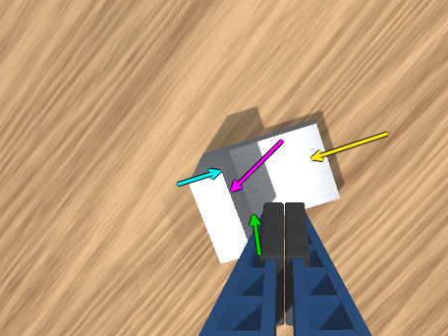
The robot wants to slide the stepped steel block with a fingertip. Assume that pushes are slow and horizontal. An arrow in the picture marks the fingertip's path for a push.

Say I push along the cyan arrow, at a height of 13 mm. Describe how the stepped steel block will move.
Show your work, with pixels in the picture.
The push goes from (178, 184) to (218, 171).
In the picture, it goes mostly right.
The center of mass is at (250, 189).
The push's line passes above the center of mass.
Pushing right, above the center of mass, turns it clockwise.
Answer: It slides, and turns clockwise by about 20° (seen from above).
